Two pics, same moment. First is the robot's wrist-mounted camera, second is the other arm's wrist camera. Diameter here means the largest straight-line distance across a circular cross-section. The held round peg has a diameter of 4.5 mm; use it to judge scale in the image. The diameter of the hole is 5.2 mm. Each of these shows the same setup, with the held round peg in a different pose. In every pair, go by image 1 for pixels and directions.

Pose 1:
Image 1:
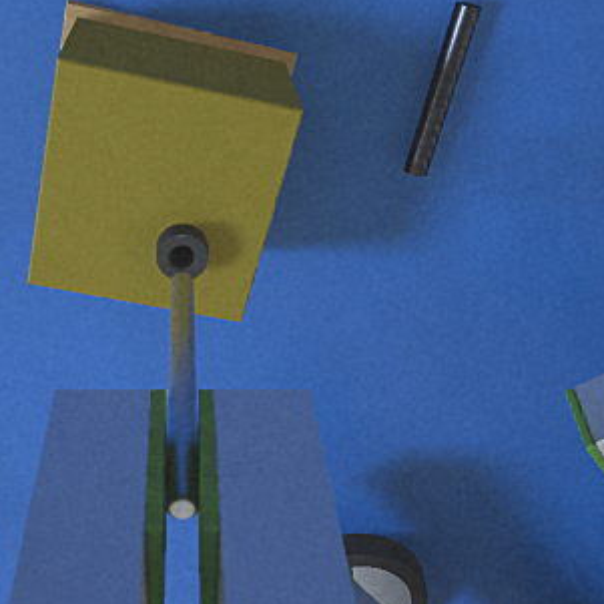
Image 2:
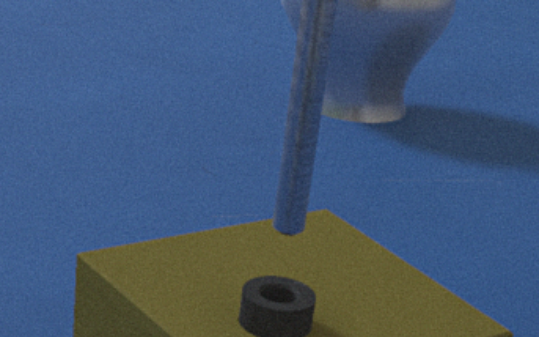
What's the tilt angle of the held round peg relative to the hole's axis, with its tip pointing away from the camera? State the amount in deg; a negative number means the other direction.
0.0
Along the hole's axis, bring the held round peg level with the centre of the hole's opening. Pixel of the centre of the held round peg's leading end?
(182, 258)
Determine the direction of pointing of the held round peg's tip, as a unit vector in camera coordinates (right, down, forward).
[0.00, -0.52, 0.85]

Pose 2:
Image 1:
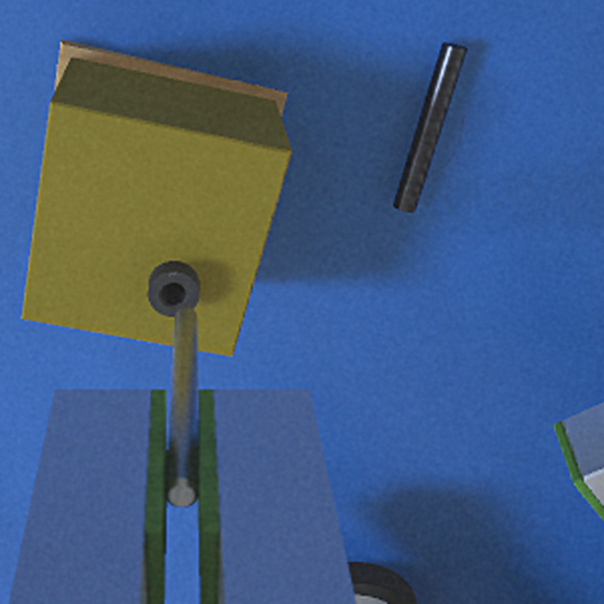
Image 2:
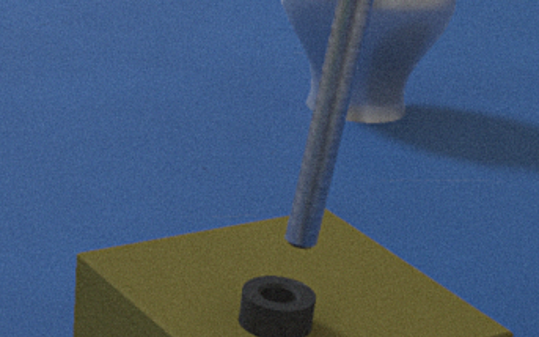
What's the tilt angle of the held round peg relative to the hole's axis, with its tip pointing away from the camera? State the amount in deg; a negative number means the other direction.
+8.3
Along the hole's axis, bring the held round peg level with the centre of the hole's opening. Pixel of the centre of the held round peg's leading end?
(186, 295)
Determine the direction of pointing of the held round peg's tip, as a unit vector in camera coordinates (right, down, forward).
[0.01, -0.38, 0.93]

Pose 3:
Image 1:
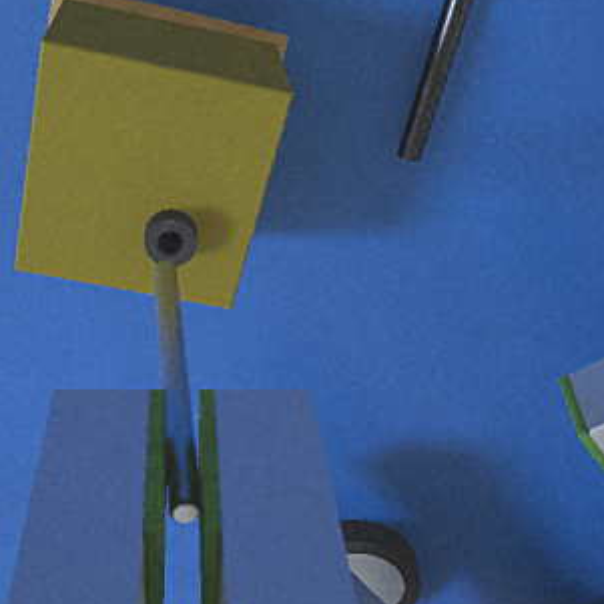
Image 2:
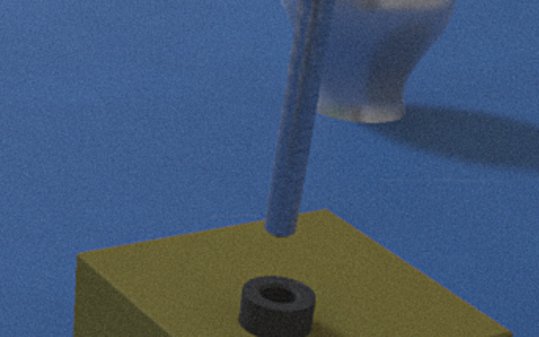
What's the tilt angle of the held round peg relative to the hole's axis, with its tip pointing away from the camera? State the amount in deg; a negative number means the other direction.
-2.0
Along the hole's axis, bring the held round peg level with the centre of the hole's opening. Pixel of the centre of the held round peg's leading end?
(165, 246)
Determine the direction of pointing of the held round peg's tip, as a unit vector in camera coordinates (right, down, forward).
[-0.06, -0.57, 0.82]
